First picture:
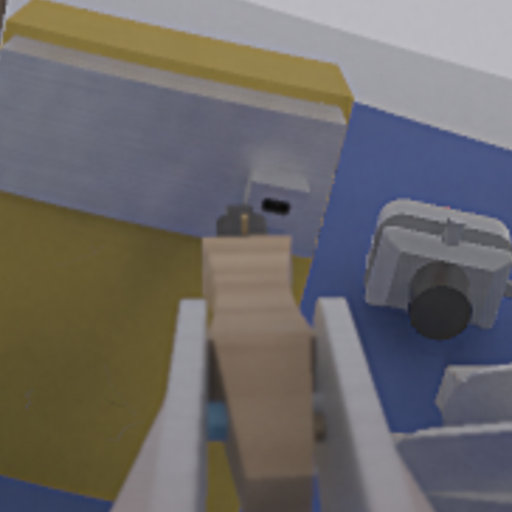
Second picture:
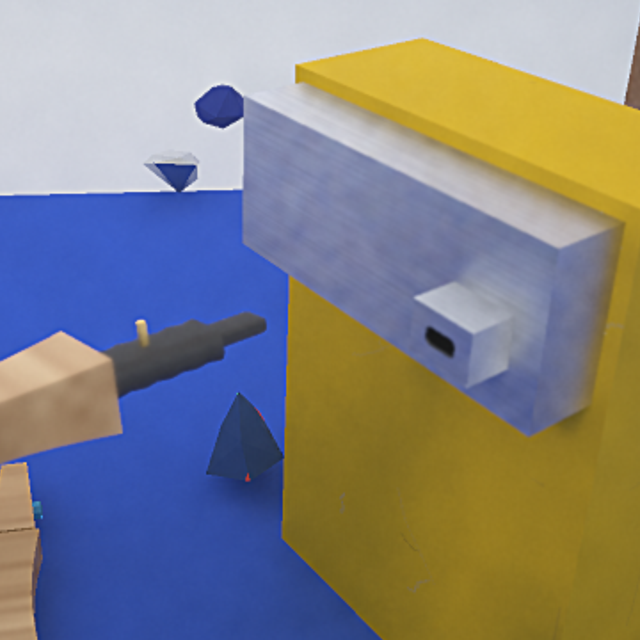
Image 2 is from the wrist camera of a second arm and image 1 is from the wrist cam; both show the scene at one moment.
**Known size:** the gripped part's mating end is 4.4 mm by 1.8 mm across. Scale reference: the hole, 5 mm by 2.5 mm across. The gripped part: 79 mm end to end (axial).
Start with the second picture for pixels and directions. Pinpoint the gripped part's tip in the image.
[257, 320]
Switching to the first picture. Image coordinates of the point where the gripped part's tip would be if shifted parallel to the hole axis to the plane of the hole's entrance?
[237, 163]
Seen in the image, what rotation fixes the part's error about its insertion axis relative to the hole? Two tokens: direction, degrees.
clockwise 12
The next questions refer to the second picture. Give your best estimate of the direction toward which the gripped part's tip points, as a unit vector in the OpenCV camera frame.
[0.80, -0.23, 0.55]
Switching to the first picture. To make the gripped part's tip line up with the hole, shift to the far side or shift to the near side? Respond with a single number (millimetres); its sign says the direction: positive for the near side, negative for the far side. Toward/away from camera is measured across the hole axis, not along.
-9.3
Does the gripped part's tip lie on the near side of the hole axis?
yes
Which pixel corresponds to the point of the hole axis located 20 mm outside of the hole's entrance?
[281, 249]
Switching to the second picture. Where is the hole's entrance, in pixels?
[439, 342]
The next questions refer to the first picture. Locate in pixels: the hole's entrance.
[275, 207]
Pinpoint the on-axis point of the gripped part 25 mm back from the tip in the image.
[247, 269]
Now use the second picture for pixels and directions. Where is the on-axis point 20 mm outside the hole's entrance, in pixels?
[321, 392]
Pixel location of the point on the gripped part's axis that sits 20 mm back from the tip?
[115, 371]
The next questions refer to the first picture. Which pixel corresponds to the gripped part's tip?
[239, 209]
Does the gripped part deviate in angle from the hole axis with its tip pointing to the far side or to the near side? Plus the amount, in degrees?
1° to the far side
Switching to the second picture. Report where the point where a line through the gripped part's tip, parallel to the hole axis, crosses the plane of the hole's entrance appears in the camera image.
[398, 269]
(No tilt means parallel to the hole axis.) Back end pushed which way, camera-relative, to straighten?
Away from the camera.
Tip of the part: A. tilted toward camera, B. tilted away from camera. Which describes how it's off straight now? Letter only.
B
